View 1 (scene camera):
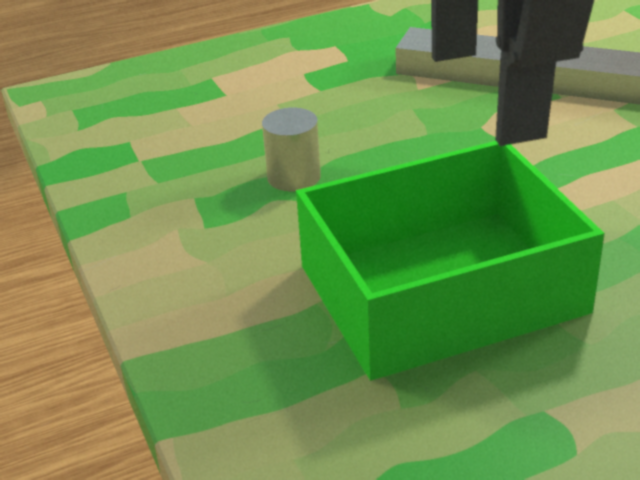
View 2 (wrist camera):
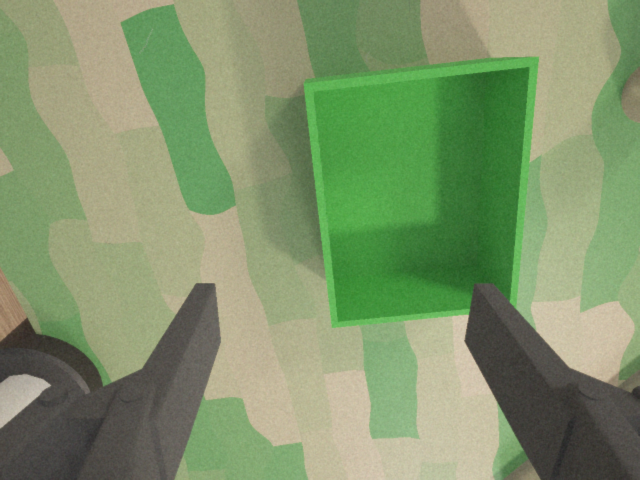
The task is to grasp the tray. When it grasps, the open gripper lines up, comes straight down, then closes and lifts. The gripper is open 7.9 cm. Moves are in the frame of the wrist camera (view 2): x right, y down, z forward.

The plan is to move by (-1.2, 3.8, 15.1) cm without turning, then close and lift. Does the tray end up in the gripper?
No.

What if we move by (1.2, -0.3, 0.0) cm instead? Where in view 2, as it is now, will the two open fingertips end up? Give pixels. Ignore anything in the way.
(258, 305) and (508, 305)

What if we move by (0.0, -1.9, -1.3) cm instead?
(207, 254) and (485, 254)

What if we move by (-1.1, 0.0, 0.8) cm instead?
(191, 309) and (427, 309)

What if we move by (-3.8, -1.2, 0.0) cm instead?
(98, 275) and (350, 275)

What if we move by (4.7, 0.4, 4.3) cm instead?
(356, 305) and (545, 305)

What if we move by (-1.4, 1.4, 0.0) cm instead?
(173, 359) and (424, 359)

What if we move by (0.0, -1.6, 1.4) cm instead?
(228, 259) and (454, 259)
